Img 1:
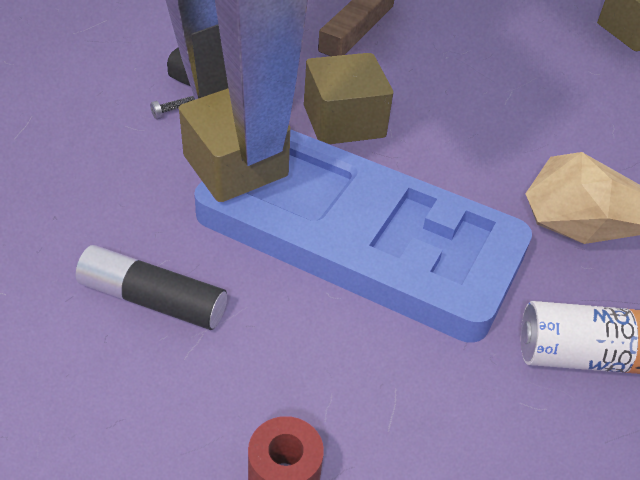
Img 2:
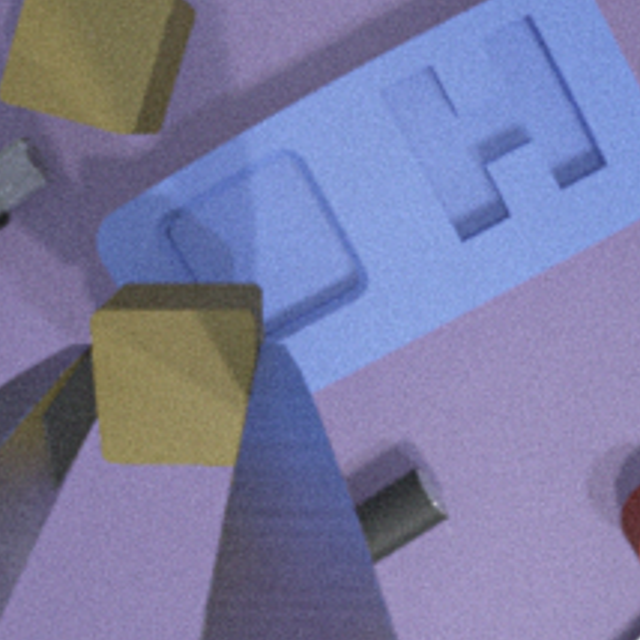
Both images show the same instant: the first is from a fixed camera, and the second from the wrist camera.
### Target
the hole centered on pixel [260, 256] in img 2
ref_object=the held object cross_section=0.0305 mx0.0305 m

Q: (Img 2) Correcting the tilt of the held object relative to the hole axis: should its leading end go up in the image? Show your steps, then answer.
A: Leading end at (192, 353)
20 mm back along its center line: (177, 384)
If it were straight, that would be at (171, 381)
The difference has a component of 3.8 px down in the image
At about 5.11 px/mm, that's 3.8 / 5.11 = 0.7 mm
Its rear end leans asin(0.7 / 20) = 2° that way, so its leading end points up in the image
Answer: no
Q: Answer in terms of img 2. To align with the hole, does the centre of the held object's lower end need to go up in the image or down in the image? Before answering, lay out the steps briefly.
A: Leading end at (192, 353), hole at (260, 256)
Gap along the axis ≈ 4.7 mm
Pushed straight in, it lands at (196, 347)
Its miss has a component of 91.9 px down in the image
Scale that way ≈ 4.62 px/mm
Offset = 91.9 / 4.62 = 19.9 mm
Answer: up
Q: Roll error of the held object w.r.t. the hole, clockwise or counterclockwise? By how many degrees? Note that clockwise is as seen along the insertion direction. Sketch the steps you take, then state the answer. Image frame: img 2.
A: Across its leading end, its midline runs from (122, 353) to (264, 353)
Matched to the hole, that would run from (133, 386) to (254, 318)
So it's rolled about 30° clockwise
Answer: 30° clockwise
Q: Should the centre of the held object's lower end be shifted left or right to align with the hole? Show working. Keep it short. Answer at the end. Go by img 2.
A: Leading end at (192, 353), hole at (260, 256)
Gap along the axis ≈ 4.7 mm
Pushed straight in, it lands at (196, 347)
Its miss has a component of 66.7 px left
Scale that way ≈ 4.66 px/mm
Offset = 66.7 / 4.66 = 14.3 mm
Answer: right
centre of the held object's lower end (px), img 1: (235, 163)
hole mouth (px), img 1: (299, 178)
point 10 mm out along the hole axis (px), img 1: (300, 158)
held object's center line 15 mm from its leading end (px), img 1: (234, 134)
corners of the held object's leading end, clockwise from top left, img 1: (181, 152), (251, 126), (291, 175), (218, 204)
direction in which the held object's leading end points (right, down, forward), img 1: [-0.06, 0.64, 0.77]
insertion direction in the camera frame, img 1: [-0.07, 0.69, 0.72]
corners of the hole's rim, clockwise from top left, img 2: (159, 228), (289, 152), (364, 285), (234, 355)
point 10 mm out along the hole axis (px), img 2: (255, 263)
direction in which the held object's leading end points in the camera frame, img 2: [0.00, -0.30, 0.95]
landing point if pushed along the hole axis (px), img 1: (235, 173)
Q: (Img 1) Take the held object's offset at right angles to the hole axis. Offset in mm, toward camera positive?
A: -2.1 mm
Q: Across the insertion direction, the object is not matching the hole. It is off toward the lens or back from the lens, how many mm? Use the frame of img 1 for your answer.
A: Back from the lens, 2.1 mm.
